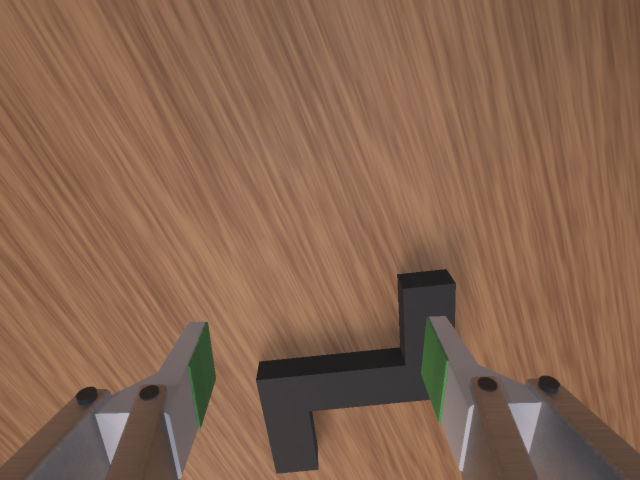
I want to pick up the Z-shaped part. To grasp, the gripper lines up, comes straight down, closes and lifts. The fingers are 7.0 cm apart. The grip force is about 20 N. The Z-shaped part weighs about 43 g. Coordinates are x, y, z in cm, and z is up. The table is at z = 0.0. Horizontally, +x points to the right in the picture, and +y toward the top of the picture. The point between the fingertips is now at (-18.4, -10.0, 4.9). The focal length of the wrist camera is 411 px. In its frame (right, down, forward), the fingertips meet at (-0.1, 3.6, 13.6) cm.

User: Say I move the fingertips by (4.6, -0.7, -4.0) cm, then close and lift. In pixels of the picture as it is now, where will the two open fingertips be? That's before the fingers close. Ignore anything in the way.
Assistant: (342, 304) and (505, 300)

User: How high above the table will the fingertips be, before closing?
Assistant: 0.9 cm

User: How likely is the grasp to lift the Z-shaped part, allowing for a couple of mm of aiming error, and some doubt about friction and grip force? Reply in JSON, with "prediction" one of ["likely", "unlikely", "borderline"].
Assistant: {"prediction": "likely"}

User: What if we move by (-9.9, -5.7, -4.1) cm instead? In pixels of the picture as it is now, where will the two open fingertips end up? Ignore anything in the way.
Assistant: (34, 396) and (183, 392)

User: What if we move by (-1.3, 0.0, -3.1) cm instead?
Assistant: (197, 301) and (372, 297)

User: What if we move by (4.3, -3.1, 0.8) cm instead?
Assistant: (343, 438) and (545, 433)
